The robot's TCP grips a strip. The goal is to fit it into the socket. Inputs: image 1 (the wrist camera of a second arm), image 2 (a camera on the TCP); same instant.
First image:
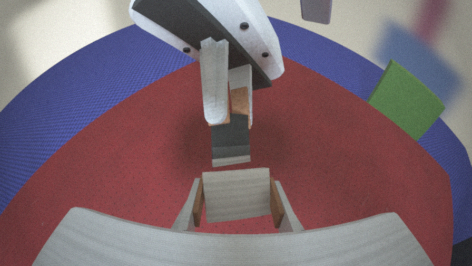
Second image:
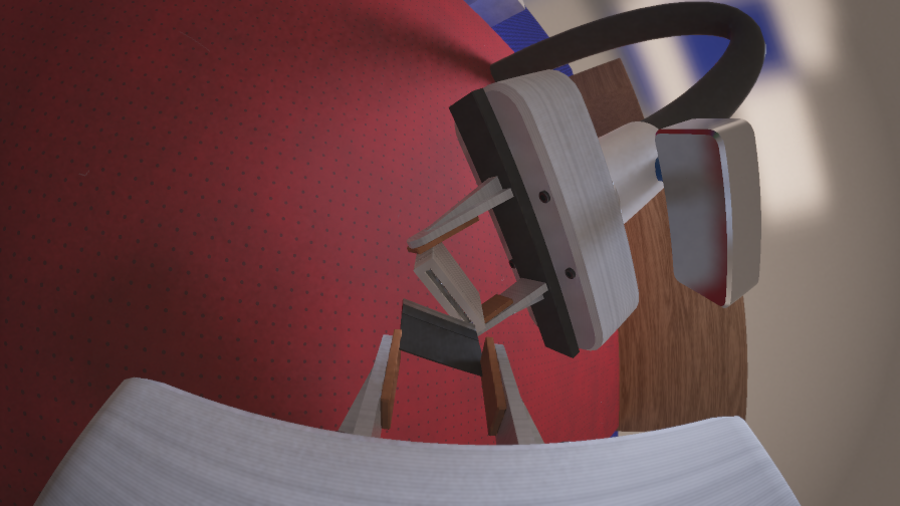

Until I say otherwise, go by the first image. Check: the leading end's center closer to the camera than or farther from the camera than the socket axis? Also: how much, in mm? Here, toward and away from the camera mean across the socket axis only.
farther, 5.0 mm
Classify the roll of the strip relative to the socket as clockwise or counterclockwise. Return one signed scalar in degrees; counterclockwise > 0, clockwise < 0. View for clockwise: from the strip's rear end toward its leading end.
29.9
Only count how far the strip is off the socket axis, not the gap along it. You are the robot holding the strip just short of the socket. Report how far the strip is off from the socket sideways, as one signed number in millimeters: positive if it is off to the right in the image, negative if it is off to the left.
-1.2 mm
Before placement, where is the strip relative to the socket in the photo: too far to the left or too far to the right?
It's too far to the left.
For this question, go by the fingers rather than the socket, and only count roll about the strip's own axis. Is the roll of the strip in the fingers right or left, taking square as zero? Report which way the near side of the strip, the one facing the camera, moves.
left
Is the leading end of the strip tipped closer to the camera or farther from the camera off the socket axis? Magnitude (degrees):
farther, 4.5°
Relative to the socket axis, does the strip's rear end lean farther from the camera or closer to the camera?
closer
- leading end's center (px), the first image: (233, 164)
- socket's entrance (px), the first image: (235, 170)
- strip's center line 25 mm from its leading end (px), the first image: (231, 119)
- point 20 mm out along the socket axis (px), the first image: (233, 133)
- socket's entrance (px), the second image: (451, 300)
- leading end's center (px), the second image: (439, 313)
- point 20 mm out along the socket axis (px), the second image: (452, 335)
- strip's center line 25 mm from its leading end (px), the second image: (444, 357)
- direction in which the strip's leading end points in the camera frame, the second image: [-0.08, -0.35, 0.93]
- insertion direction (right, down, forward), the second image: [-0.02, -0.40, 0.92]
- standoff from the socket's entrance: 3.4 mm
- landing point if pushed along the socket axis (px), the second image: (439, 308)
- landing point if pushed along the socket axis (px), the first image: (233, 170)
